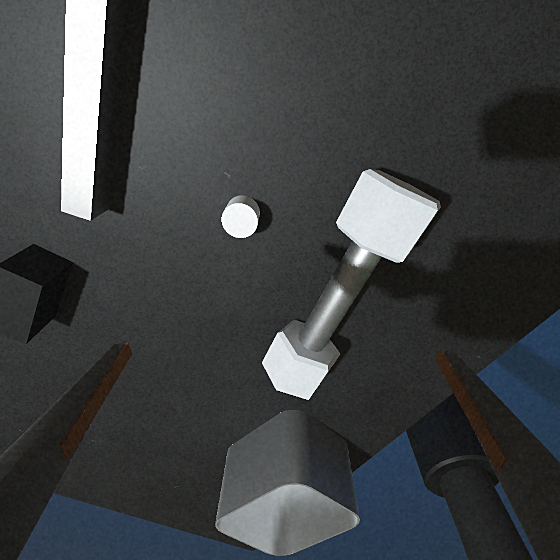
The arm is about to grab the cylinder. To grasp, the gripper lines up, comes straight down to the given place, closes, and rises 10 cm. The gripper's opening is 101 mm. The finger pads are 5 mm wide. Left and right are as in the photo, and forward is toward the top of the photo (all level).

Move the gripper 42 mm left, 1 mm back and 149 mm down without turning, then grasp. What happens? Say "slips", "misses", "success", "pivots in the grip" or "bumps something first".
success
